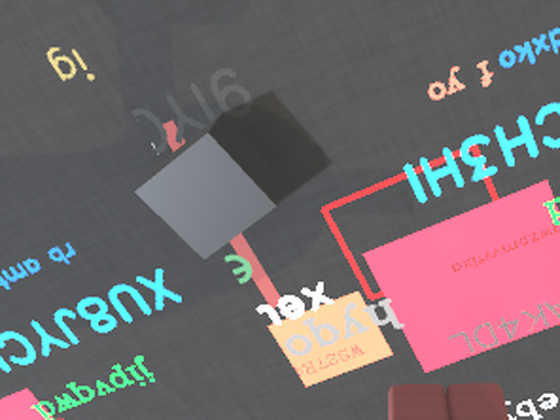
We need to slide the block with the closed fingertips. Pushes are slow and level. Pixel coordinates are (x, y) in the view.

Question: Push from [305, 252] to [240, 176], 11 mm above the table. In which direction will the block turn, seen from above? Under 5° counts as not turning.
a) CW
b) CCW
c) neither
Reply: b
